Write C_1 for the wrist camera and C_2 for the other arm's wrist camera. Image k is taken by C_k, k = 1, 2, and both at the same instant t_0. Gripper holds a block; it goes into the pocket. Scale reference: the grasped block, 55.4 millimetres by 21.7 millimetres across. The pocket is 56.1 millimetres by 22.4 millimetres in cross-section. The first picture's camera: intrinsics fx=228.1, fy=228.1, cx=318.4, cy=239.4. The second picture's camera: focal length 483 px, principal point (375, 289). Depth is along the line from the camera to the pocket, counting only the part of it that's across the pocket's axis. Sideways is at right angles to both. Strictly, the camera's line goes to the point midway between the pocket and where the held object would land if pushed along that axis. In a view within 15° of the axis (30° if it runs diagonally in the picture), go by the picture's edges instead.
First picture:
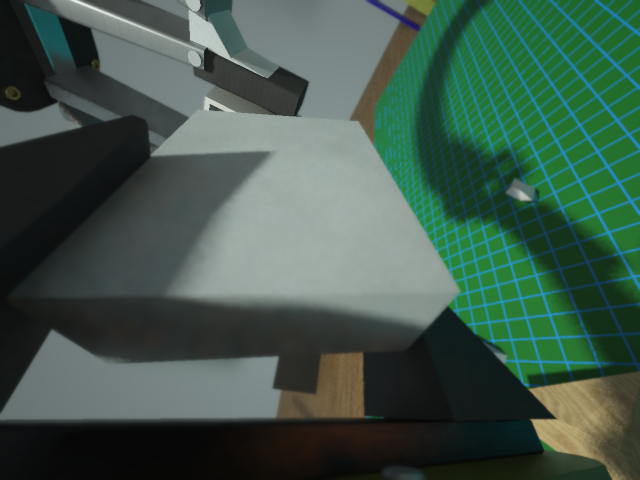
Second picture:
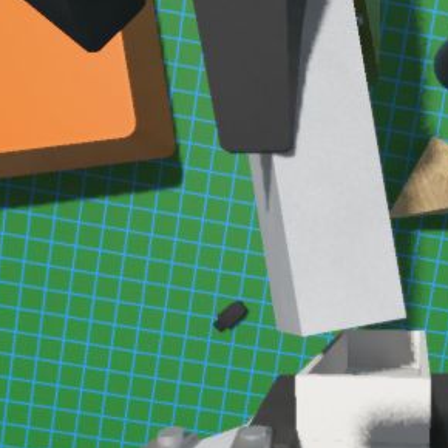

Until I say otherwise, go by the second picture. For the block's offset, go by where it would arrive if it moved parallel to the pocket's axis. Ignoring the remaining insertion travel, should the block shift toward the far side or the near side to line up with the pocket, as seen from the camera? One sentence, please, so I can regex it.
It should shift toward the near side.
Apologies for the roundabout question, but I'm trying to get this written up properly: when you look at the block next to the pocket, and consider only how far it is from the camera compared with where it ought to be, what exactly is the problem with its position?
It's too far from the camera
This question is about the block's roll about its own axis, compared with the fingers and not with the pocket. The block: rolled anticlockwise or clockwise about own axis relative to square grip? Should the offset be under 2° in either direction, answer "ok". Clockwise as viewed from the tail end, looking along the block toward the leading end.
anticlockwise
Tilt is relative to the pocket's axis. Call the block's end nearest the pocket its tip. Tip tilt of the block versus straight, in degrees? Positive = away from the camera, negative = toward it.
-5°
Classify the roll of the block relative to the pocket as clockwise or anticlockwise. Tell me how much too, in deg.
anticlockwise, 22°
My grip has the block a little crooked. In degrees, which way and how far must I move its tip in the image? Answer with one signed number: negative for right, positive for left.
9°
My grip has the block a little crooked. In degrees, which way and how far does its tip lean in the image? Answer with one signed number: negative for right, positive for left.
-9°
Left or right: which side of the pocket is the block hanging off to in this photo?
left
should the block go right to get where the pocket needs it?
yes
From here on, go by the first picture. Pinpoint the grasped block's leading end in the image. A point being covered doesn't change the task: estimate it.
(282, 146)
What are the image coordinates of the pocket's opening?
(274, 161)
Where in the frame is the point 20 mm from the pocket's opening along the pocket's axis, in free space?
(264, 191)
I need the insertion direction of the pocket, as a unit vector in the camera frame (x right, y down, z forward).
[0.07, -0.78, 0.62]
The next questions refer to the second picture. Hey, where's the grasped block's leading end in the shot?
(329, 325)
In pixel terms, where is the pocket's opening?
(375, 347)
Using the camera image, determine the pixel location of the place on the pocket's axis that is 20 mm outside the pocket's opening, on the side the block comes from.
(375, 268)
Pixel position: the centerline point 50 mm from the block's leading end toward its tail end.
(297, 133)
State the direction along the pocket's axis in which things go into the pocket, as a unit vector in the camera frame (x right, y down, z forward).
[0.00, 1.00, 0.07]
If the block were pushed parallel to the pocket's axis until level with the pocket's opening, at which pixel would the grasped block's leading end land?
(329, 346)
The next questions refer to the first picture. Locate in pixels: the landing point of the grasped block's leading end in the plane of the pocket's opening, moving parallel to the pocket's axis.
(284, 139)
